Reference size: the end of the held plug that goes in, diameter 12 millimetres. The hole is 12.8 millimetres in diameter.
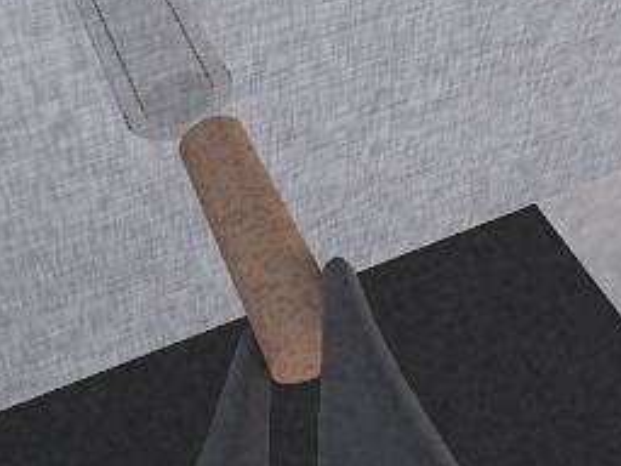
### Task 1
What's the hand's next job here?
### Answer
Move the held plug 2 mm left and 2 mm toward the camera. Then slide it straight in.
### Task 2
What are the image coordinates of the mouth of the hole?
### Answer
[179, 99]
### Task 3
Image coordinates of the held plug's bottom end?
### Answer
[211, 140]
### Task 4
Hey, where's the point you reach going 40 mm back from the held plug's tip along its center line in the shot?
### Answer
[309, 345]
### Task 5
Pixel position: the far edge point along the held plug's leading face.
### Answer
[220, 158]
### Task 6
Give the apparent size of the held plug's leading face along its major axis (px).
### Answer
69 px
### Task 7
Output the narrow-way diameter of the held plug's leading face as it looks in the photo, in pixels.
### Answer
42 px
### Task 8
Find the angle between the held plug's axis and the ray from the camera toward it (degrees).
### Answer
52°
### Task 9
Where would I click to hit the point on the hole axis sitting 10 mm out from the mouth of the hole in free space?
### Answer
[199, 141]
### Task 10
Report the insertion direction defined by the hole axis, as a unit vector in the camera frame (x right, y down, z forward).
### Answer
[-0.42, -0.62, 0.66]
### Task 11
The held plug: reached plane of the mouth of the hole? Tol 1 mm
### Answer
No
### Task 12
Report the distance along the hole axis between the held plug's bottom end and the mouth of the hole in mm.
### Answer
10 mm
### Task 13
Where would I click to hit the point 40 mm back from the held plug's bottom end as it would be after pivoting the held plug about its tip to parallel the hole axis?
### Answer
[313, 343]
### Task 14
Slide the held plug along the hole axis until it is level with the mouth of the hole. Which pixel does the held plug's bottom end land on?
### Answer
[191, 100]
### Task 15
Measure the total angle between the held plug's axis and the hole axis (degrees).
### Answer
1°
